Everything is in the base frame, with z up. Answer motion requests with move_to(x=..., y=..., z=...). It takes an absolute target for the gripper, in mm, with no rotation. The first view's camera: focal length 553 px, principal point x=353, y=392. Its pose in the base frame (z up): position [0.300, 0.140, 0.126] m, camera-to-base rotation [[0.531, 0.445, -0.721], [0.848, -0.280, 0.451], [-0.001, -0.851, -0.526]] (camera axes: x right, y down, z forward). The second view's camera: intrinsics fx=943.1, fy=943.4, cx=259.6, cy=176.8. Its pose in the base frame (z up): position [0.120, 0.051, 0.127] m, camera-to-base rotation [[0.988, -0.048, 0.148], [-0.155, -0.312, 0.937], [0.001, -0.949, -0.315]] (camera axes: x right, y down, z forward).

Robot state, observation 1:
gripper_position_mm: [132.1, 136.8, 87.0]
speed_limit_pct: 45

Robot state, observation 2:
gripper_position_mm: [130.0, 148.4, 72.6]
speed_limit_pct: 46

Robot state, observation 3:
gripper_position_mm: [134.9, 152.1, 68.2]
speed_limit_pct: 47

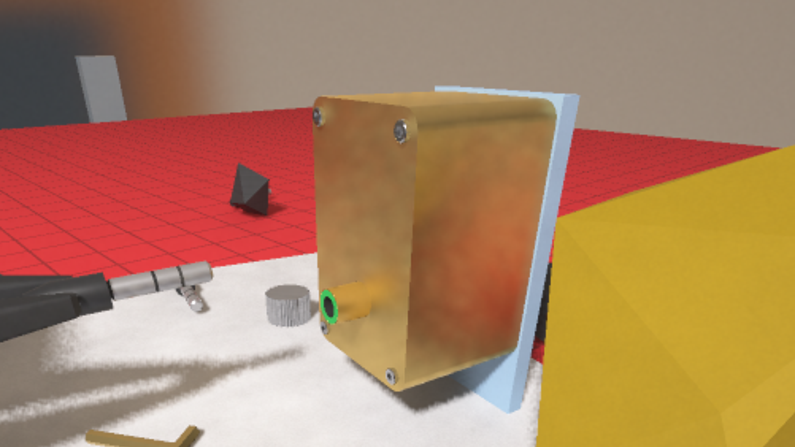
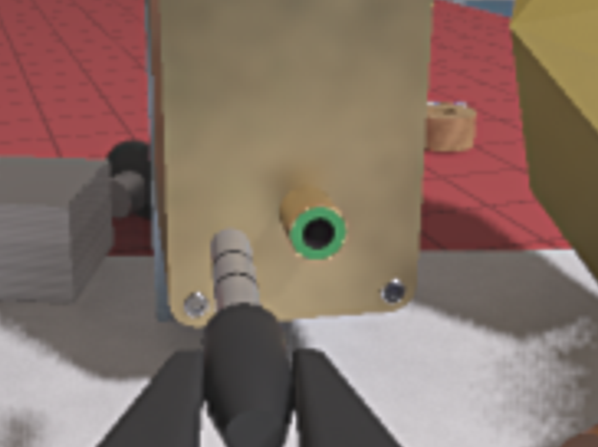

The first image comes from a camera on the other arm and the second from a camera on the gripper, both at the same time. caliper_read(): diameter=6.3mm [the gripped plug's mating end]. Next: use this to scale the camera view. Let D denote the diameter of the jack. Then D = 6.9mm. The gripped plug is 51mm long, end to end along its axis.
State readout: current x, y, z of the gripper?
[134.9, 152.1, 68.2]
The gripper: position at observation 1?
[132.1, 136.8, 87.0]
